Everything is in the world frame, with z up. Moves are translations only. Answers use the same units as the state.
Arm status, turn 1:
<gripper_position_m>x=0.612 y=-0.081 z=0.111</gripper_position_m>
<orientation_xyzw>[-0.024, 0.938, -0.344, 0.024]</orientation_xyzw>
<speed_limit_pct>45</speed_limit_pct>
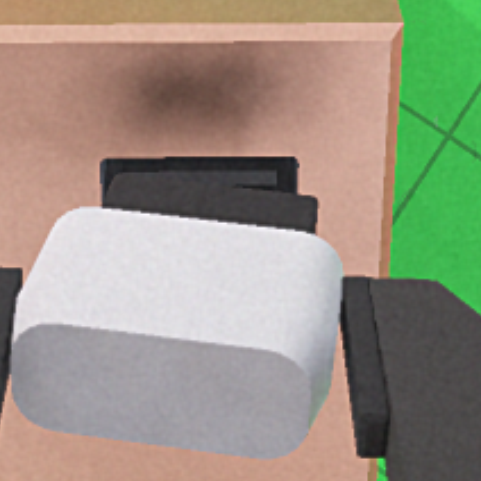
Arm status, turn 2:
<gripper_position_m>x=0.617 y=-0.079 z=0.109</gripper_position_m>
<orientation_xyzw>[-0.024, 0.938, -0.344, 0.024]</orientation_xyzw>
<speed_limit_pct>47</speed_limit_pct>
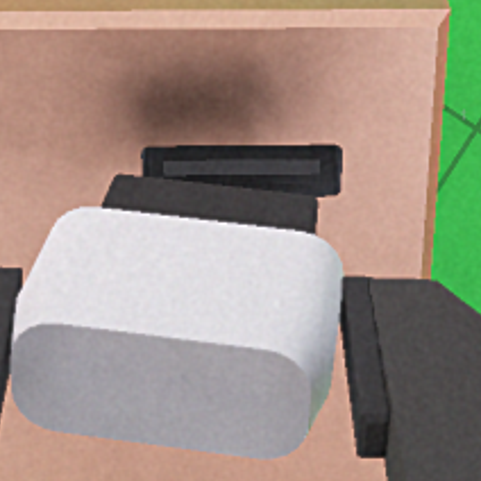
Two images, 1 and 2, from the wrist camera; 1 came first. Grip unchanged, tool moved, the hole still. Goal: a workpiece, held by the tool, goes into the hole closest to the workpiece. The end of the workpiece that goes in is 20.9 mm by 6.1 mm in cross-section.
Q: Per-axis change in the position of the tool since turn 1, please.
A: x=0.005 y=0.002 z=-0.002
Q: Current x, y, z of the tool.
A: x=0.617 y=-0.079 z=0.109
